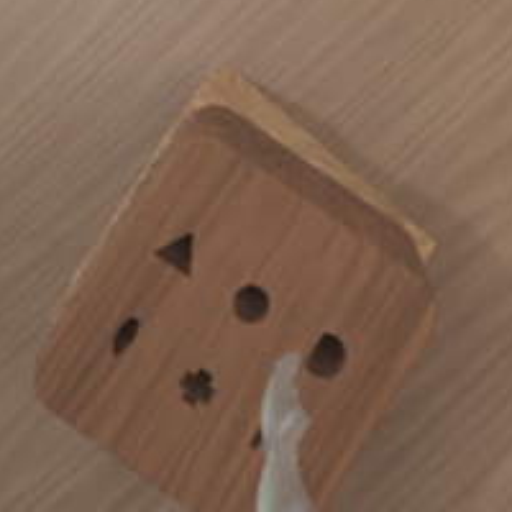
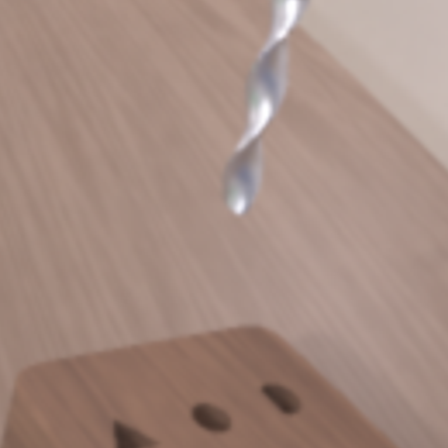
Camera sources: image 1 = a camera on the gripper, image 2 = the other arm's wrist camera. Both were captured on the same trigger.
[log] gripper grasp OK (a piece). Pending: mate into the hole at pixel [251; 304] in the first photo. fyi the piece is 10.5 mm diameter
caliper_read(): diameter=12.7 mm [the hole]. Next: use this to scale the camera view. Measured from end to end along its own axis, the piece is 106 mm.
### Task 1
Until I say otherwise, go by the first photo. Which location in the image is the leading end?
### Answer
[284, 368]
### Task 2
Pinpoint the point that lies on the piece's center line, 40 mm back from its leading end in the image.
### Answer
[285, 486]
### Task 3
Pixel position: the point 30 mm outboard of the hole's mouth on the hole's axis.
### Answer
[245, 365]
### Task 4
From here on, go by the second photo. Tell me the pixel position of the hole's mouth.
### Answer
[211, 417]
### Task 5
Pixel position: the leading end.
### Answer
[234, 206]
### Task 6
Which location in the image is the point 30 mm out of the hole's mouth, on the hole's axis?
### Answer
[246, 335]
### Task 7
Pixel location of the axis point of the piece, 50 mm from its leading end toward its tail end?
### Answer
[281, 27]
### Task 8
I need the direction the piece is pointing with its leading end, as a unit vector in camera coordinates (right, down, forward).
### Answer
[-0.23, 0.80, 0.55]
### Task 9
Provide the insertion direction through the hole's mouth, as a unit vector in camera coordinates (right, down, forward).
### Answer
[-0.34, 0.76, 0.56]
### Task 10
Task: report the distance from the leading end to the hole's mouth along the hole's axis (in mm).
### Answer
58.4 mm
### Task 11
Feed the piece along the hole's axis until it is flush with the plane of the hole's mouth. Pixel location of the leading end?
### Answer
[170, 373]
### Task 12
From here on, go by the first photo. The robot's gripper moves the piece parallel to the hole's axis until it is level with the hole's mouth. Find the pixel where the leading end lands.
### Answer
[285, 250]
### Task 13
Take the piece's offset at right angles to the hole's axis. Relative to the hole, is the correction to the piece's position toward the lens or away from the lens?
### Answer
Away from the lens
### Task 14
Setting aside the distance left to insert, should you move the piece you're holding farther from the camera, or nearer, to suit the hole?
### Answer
Farther
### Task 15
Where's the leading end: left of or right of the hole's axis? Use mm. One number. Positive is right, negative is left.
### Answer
10.5
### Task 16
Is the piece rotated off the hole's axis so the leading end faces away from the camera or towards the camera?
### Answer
Away
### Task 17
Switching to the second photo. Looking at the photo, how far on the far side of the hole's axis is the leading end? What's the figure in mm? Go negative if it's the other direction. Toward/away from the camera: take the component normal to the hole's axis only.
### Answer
13.0
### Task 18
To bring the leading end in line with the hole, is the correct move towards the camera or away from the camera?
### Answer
Towards
